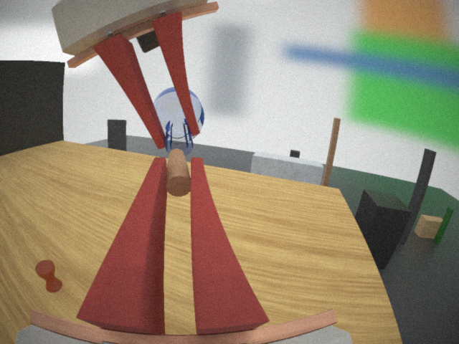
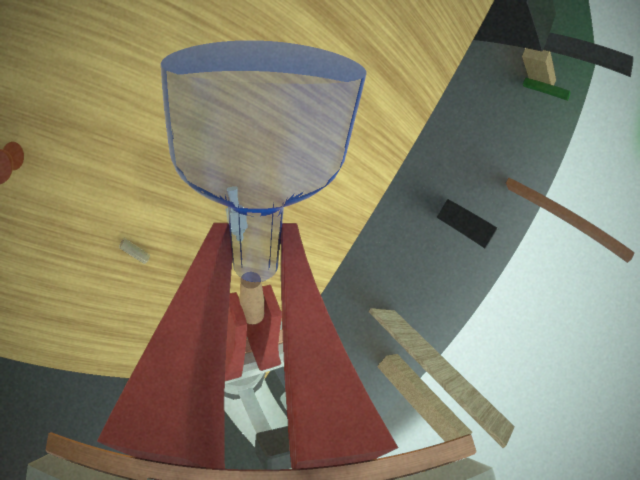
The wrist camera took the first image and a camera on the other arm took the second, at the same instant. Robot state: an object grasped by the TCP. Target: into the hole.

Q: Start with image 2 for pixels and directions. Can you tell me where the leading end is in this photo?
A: (250, 280)

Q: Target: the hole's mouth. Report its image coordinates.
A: (255, 263)

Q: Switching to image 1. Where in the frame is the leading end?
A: (176, 155)

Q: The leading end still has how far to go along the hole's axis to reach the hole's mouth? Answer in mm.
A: 12 mm

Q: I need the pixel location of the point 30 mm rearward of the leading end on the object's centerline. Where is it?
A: (178, 184)

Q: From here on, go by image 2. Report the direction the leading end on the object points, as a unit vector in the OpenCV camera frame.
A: [0.16, -0.68, -0.72]

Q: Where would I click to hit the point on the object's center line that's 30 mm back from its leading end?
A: (252, 311)

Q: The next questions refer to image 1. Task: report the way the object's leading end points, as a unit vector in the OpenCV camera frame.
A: [-0.25, -0.54, 0.80]

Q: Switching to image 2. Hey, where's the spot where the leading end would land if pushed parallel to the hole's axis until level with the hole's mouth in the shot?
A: (250, 263)

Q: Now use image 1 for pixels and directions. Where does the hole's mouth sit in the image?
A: (179, 145)

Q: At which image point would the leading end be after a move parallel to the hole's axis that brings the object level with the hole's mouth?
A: (176, 146)

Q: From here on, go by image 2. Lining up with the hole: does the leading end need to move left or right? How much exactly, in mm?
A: Right, 2 mm

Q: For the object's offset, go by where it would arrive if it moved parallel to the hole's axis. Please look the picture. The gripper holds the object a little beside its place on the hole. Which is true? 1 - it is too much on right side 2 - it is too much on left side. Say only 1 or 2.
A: 2
